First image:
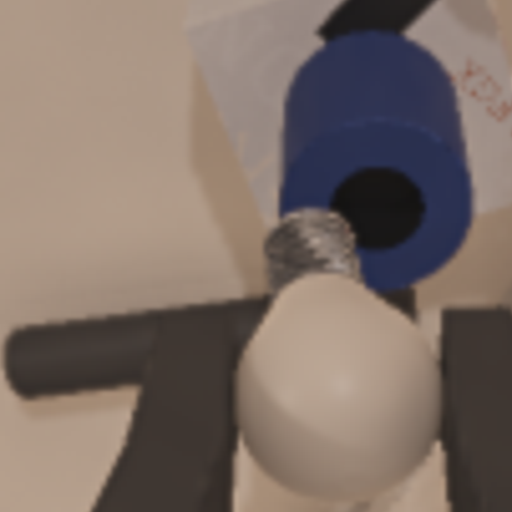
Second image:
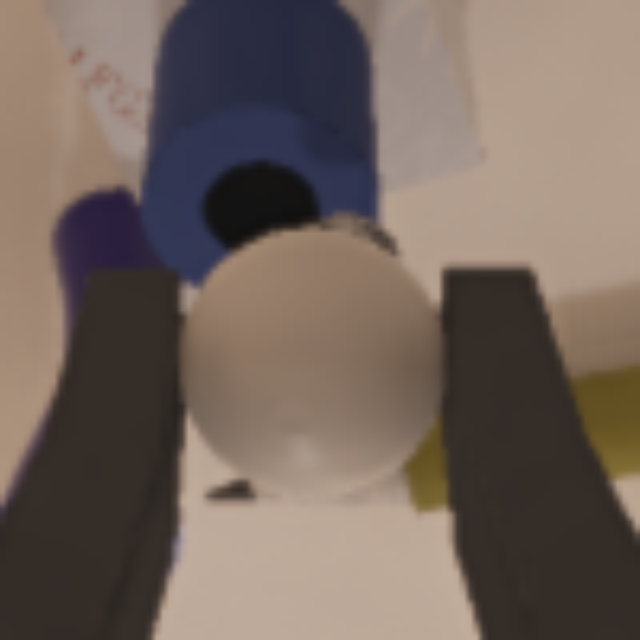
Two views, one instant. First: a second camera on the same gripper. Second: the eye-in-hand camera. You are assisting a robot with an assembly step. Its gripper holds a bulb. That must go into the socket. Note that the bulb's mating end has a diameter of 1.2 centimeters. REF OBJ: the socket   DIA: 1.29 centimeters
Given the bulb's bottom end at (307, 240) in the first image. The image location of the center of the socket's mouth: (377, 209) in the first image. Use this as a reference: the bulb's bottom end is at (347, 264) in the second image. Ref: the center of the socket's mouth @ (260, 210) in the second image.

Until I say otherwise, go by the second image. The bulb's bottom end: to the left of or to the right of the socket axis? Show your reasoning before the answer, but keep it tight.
Leading end at (347, 264), socket at (260, 210)
Gap along the axis ≈ 9.3 mm
Pushed straight in, it lands at (345, 214)
Its miss has a component of 85.2 px to the right
Scale that way ≈ 9.13 px/mm
Offset = 85.2 / 9.13 = 9.3 mm
Answer: Right
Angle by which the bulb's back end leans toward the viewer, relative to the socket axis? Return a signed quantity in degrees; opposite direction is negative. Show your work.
Leading end at (347, 264)
30 mm back along its center line: (307, 376)
If it were straight, that would be at (353, 450)
The difference has a component of 65.2 px toward the viewer
At about 8.2 px/mm, that's 65.2 / 8.2 = 8.0 mm
Its back end leans asin(8.0 / 30) = 15° that way, so its leading end points away from the viewer
Answer: 15
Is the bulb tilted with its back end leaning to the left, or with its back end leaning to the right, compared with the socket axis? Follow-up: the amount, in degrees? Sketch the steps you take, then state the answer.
Leading end at (347, 264)
30 mm back along its center line: (307, 376)
If it were straight, that would be at (353, 450)
The difference has a component of 46.2 px to the left
At about 10.72 px/mm, that's 46.2 / 10.72 = 4.3 mm
Its back end leans asin(4.3 / 30) = 8° that way, so its leading end points to the right
Answer: Left, 8°
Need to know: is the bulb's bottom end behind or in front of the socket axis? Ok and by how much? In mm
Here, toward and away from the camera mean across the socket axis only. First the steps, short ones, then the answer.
The second image: leading end at (347, 264), socket at (260, 210)
The first image: leading end at (307, 240), socket at (377, 209)
Let g be the gap along the axis, d the offset away from the second image's camera, and s the offset to the right in the second image
s ≈ 9.3 mm
In the second image it looks 5.4 mm out along the axis: 0.56 g + 0.83 d - 0.03 s = 5.4
In the first image it looks 3.4 mm out along the axis: 0.47 g - 0.88 d - 0.06 s = 3.4
Solving: g = 9.4 mm, d = 0.5 mm
Answer: Behind, 0.5 mm
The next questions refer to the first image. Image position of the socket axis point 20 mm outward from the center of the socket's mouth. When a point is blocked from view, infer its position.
(381, 286)
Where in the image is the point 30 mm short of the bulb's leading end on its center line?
(343, 418)
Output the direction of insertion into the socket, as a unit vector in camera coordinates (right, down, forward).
[-0.01, -0.59, 0.81]
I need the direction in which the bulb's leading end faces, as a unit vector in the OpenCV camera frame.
[-0.16, -0.77, 0.62]
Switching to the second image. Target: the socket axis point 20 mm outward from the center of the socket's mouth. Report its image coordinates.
(257, 322)
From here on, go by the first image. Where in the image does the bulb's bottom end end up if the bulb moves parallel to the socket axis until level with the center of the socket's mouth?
(307, 206)
